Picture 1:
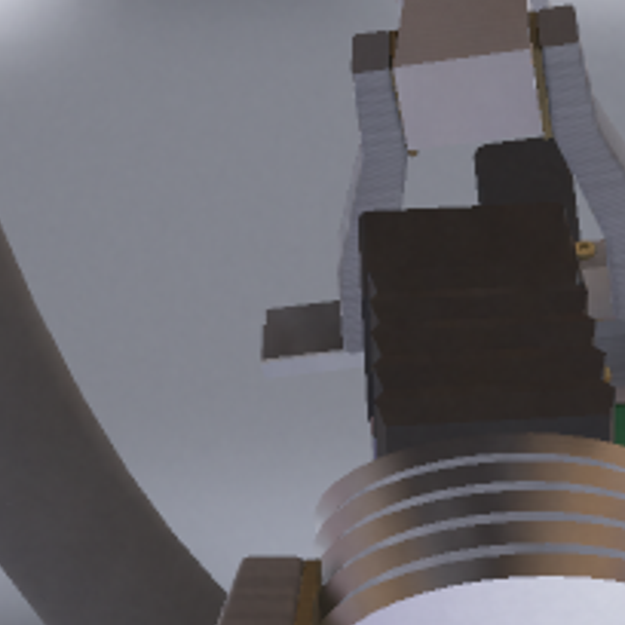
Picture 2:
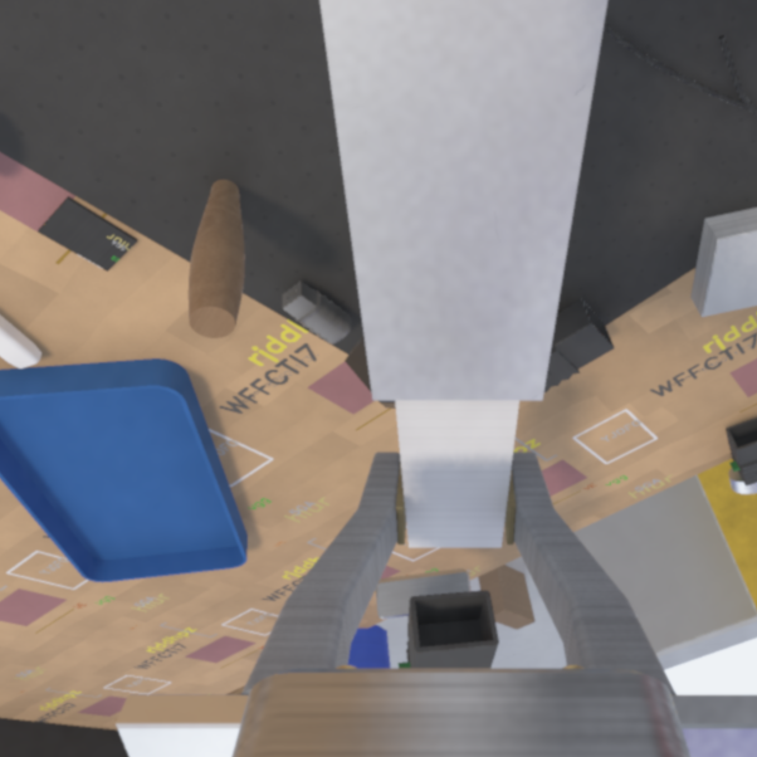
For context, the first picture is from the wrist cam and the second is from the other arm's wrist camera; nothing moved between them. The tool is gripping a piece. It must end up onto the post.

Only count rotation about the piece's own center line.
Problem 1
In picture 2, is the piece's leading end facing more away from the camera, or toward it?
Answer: Toward
